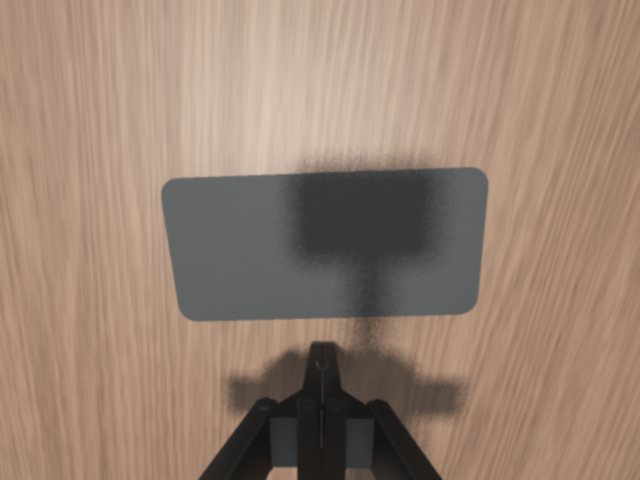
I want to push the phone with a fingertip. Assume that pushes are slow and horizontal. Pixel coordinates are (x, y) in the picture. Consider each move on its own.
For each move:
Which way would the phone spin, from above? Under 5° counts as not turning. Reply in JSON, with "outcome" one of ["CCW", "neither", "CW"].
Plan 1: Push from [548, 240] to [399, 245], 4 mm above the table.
{"outcome": "neither"}
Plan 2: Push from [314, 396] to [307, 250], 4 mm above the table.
{"outcome": "CW"}
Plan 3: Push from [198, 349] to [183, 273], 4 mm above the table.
{"outcome": "CW"}
